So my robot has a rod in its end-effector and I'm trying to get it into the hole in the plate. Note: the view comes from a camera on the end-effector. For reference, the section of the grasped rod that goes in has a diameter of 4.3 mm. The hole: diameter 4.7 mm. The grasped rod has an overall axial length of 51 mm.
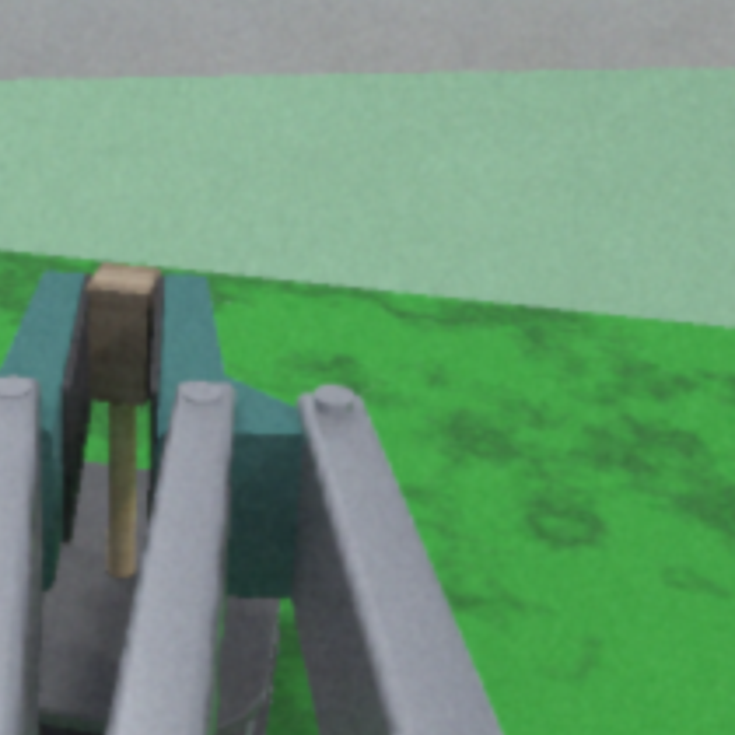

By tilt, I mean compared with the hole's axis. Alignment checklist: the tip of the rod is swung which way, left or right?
right
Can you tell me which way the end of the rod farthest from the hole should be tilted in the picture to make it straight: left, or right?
Right
